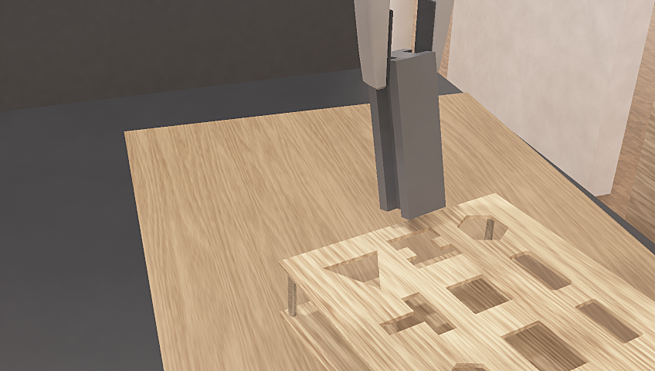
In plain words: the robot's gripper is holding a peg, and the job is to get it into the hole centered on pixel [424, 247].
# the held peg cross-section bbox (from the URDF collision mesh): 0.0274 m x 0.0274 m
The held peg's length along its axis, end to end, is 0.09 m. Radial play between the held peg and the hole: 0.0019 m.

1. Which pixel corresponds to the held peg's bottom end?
x=412, y=207
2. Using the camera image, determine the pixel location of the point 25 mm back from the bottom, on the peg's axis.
x=409, y=167
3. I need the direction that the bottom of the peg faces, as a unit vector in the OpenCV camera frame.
[0.11, 0.94, 0.32]
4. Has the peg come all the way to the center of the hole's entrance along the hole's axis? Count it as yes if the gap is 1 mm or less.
No
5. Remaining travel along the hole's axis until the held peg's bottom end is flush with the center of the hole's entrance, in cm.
1.22 cm
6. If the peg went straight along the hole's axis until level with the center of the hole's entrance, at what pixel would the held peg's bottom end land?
x=411, y=225
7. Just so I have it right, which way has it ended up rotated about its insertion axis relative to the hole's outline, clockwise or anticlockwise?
Anticlockwise
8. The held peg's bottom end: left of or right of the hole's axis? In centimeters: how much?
0.85 cm left
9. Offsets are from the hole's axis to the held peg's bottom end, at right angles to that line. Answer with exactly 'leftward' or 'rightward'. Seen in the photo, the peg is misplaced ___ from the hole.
leftward
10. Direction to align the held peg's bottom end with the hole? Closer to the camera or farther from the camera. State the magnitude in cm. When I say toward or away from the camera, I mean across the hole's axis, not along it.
2.19 cm closer
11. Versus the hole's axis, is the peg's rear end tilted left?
Yes
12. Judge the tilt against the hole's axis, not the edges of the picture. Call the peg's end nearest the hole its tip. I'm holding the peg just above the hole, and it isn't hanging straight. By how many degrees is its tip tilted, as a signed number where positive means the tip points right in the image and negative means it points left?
9°
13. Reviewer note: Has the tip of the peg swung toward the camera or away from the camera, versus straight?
The tip has swung 10° toward the camera.
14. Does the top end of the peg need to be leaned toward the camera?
Yes
